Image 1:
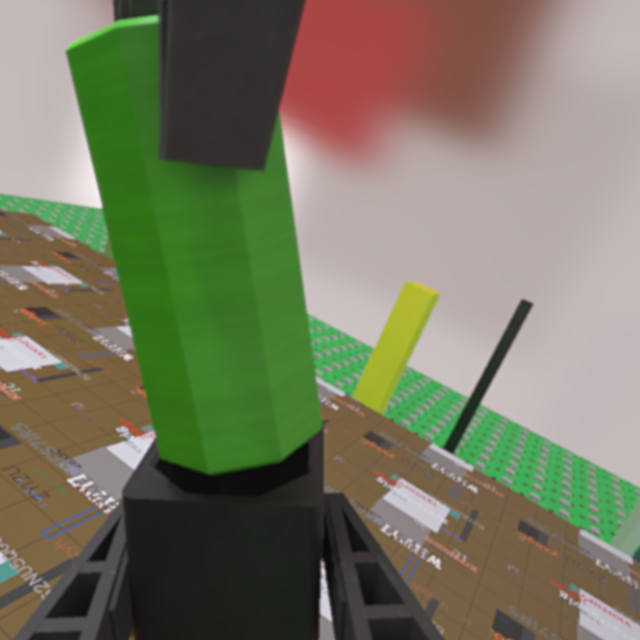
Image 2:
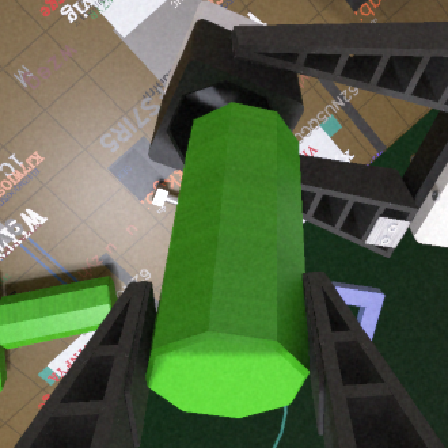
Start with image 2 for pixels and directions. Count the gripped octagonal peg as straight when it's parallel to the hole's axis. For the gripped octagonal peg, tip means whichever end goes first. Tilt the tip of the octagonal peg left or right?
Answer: Left

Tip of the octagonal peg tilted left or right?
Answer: Right

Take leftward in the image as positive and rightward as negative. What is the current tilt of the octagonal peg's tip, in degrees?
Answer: -2°

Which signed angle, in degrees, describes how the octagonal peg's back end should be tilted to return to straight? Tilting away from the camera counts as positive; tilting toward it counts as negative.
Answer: -8°

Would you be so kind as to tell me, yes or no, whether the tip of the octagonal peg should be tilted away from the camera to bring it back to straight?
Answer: Yes

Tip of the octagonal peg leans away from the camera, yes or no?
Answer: No

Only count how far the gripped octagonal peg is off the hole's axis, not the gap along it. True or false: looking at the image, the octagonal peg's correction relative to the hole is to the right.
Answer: False

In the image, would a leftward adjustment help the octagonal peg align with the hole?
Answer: Yes

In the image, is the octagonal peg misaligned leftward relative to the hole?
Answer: No
